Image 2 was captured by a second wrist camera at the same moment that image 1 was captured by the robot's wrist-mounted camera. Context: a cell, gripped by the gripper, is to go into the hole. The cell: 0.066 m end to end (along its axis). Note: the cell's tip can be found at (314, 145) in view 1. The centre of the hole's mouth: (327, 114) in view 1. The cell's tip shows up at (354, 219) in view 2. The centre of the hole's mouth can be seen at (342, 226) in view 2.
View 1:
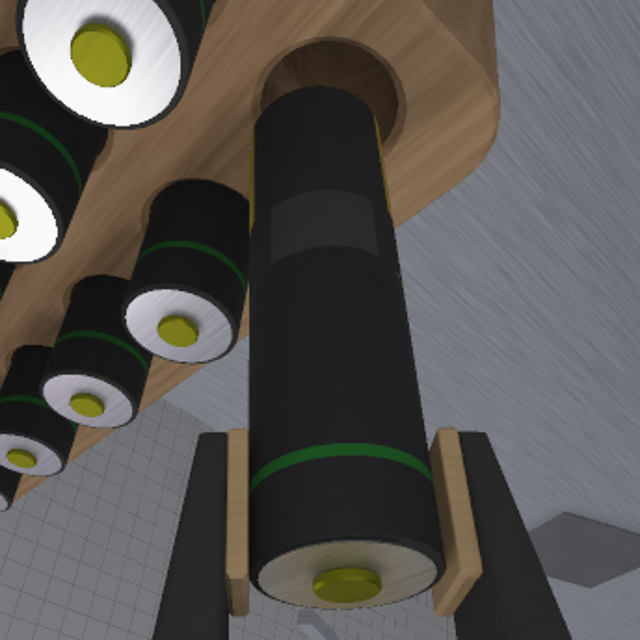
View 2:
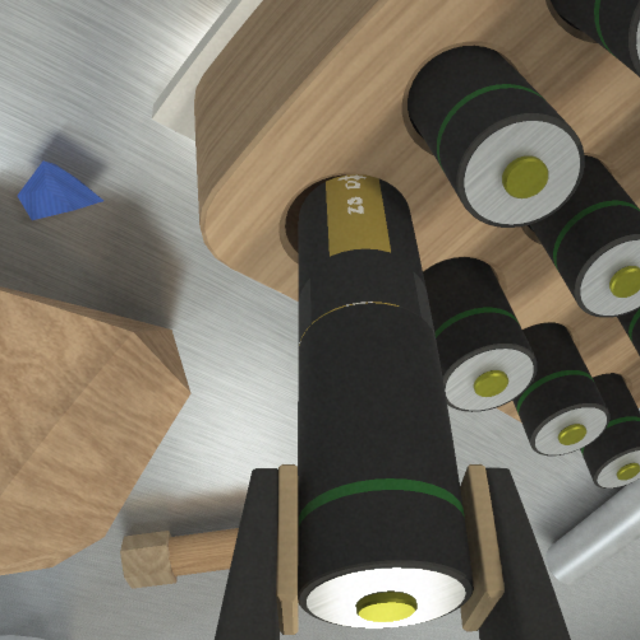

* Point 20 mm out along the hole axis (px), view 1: (314, 210)
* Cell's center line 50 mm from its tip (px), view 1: (336, 443)
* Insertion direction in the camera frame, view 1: [0.14, -0.84, 0.53]
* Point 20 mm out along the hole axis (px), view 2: (367, 303)
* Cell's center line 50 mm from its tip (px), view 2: (378, 478)
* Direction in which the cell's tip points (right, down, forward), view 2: [0.00, -0.85, 0.53]
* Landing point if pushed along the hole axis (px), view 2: (351, 210)
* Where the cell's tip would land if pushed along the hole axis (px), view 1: (316, 133)

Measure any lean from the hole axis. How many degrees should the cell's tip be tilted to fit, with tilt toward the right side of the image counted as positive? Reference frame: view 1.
8°

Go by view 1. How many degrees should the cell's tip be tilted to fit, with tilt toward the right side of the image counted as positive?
8°

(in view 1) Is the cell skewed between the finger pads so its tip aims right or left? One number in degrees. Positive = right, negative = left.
0

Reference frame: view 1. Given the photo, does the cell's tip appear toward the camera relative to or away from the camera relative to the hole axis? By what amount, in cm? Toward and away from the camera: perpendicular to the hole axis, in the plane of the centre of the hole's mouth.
Away, 0.32 cm

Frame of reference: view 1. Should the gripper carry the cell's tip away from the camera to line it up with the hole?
No

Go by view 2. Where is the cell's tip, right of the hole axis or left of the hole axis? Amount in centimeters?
Right, 0.23 cm

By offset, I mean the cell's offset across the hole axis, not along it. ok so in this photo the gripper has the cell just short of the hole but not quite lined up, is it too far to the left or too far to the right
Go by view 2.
too far to the right
